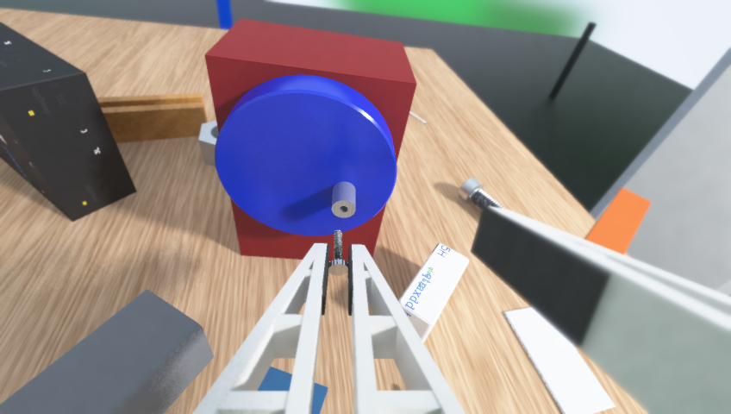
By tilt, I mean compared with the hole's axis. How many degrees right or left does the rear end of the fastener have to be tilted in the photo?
3° left.

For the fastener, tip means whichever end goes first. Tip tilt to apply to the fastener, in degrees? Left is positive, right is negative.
-3°

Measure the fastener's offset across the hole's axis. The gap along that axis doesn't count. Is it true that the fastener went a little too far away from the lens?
Yes

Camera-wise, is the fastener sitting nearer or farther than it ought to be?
farther

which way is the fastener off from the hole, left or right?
left
